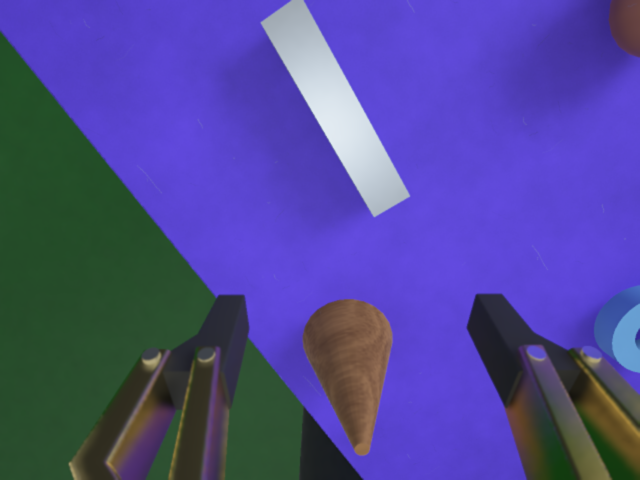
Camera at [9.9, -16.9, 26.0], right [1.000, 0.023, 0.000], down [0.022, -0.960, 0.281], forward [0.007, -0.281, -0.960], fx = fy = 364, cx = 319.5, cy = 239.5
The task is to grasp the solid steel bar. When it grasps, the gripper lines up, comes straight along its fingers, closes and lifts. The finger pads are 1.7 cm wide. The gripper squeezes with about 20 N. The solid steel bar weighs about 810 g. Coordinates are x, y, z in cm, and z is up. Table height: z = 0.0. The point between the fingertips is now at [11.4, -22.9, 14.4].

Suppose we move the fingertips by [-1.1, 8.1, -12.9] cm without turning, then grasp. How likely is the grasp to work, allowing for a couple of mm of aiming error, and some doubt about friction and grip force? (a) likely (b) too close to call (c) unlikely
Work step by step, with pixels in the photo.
Open fingertips: [264, 100] and [389, 100]
Their height above the table: 1.4 cm
Way in: clear.
The fingers overlap it by 1.9 cm from their tips.
Width at the pads: 4.1 cm
Once gripped, the pads press on it head-on.
Weight: about 810 g
Center of mass: [338, 116]
The pads can hold that.
Answer: a
